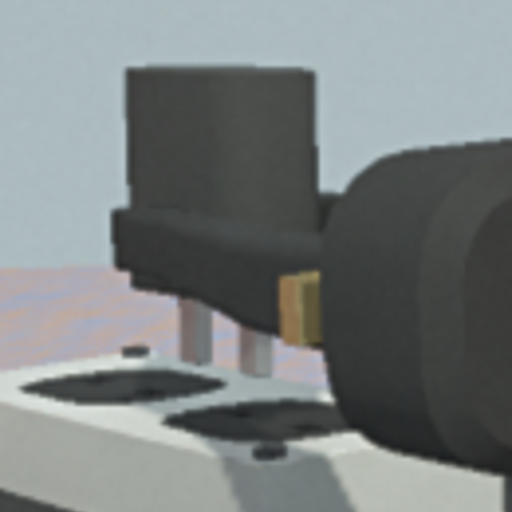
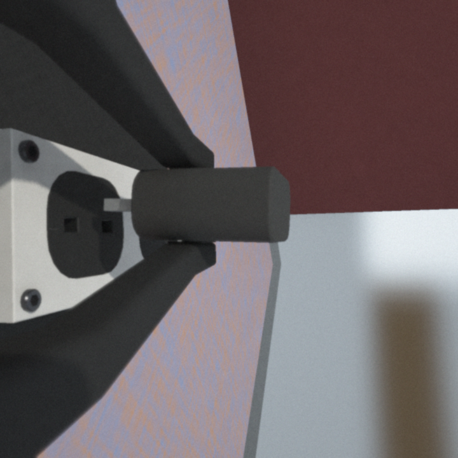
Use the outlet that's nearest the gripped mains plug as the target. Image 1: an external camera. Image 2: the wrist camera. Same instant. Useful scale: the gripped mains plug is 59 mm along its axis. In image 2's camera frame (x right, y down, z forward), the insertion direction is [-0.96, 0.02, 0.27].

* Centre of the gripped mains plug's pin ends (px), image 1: [225, 369]
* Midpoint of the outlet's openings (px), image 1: [273, 419]
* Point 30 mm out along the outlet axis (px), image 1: [264, 268]
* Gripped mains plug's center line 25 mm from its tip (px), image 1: [222, 242]
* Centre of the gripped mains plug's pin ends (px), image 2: [124, 207]
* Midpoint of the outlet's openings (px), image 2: [91, 225]
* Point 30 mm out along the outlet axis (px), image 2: [166, 223]
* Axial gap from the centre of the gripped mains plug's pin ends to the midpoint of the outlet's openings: 10.4 mm
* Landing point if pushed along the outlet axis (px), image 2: [99, 208]
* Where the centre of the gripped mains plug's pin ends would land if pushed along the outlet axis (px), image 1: [229, 421]
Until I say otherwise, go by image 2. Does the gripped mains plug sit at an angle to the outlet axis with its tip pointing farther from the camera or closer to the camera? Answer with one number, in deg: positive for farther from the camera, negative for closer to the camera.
+0.2
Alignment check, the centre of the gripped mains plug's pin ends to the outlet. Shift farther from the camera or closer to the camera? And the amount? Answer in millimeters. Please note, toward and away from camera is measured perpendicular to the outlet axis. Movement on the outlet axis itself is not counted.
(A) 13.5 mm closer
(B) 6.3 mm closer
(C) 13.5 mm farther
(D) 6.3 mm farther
B
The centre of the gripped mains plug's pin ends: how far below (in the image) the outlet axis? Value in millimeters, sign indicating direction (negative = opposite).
-6.2
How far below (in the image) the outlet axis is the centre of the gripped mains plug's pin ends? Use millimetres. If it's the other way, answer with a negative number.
-6.2
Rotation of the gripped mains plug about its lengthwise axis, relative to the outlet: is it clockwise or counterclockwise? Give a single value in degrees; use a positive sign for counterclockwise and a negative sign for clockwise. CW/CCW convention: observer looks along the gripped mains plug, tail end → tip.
+0.3
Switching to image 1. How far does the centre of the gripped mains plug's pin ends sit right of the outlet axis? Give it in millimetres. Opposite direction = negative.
-8.7
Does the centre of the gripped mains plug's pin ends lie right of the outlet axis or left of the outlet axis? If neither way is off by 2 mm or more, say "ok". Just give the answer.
Left
